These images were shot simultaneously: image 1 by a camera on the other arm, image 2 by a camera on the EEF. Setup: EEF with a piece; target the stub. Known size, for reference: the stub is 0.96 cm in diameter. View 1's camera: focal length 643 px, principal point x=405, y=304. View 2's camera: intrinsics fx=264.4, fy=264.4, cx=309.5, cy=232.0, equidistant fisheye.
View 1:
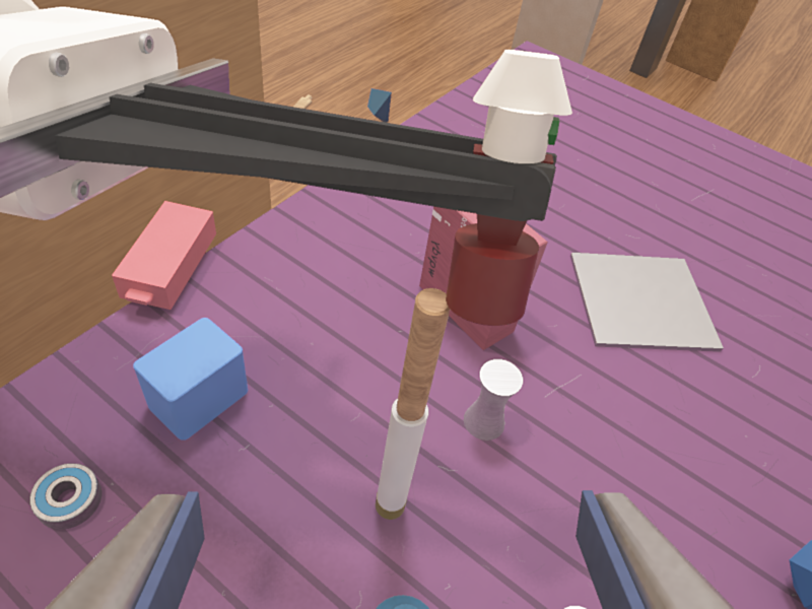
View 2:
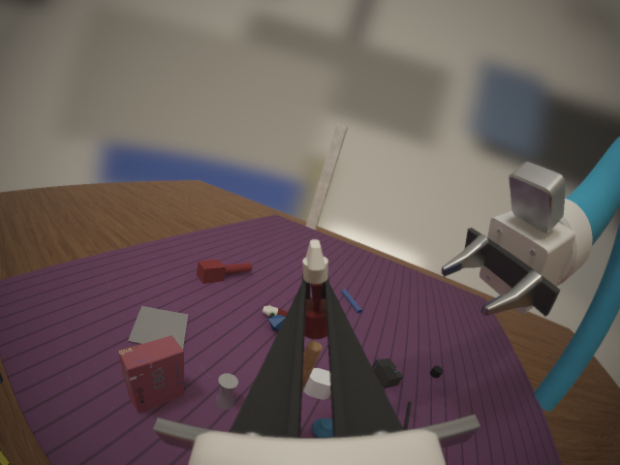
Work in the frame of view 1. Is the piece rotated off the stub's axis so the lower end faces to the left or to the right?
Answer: Right

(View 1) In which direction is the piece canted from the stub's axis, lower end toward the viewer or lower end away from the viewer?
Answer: Toward

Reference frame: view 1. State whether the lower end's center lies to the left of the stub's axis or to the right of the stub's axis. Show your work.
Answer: Lower end at x=485, y=304, stub at x=433, y=300
Gap along the axis ≈ 3.3 mm
Pushed straight on, it lands at x=482, y=313
Its miss has a component of 50.5 px to the right
Scale that way ≈ 3.81 px/mm
Offset = 50.5 / 3.81 = 13.3 mm
Answer: Right

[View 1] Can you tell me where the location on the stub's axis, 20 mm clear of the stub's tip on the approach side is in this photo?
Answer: x=445, y=245

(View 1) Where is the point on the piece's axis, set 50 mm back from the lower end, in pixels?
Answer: x=521, y=109

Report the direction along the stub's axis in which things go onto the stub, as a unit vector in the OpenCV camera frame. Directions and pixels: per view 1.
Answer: [-0.11, 0.65, 0.75]

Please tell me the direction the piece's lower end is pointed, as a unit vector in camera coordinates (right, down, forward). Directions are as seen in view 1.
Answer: [-0.10, 0.85, 0.51]

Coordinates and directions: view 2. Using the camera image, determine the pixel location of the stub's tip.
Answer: x=315, y=345

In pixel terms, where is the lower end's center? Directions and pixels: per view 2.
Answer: x=316, y=328

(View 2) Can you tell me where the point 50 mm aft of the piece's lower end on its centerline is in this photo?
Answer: x=315, y=262

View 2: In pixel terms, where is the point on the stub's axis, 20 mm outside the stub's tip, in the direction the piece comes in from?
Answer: x=325, y=321

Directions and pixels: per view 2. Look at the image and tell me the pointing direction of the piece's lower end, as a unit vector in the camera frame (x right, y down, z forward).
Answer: [0.02, 0.93, 0.36]

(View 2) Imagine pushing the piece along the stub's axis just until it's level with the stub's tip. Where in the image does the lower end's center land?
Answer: x=314, y=332

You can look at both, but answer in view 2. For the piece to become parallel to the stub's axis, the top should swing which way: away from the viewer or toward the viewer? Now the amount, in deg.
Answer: Away, 9°
